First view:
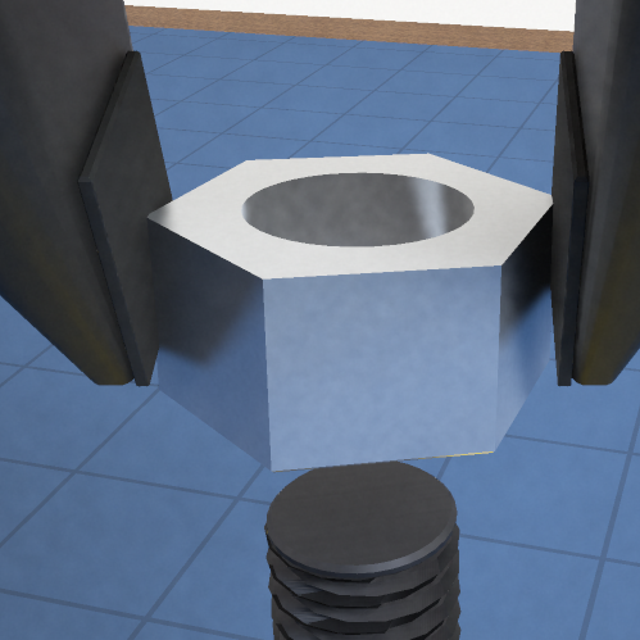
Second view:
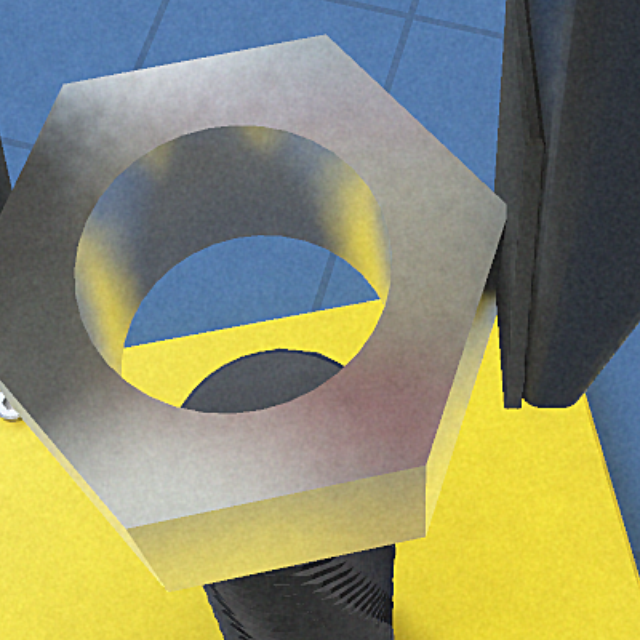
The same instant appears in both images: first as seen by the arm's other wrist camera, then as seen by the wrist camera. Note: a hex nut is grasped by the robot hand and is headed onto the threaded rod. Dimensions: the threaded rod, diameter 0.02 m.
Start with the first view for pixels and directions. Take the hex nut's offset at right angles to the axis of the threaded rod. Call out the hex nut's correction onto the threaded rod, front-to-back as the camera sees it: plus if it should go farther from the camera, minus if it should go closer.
+1.4 mm
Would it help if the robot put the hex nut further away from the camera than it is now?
Yes
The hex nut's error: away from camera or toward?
Toward the camera.
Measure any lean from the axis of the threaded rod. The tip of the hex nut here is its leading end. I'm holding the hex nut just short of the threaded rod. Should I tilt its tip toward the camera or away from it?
Away from the camera.
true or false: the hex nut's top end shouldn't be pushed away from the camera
true
